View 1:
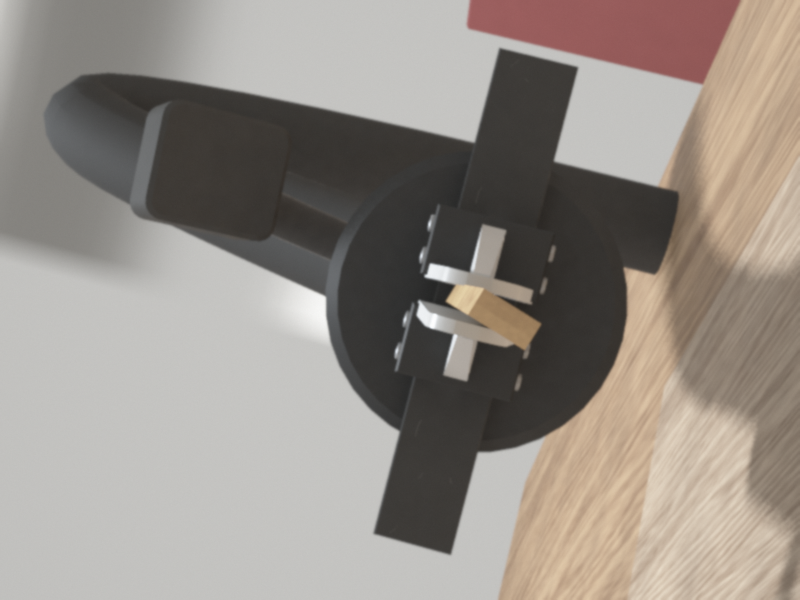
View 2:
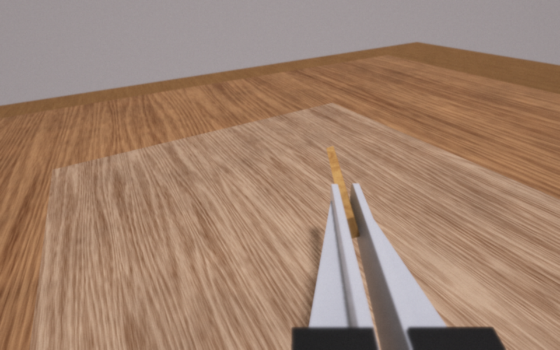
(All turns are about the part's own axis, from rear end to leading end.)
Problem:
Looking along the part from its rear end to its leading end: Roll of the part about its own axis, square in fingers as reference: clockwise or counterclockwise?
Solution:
Counterclockwise
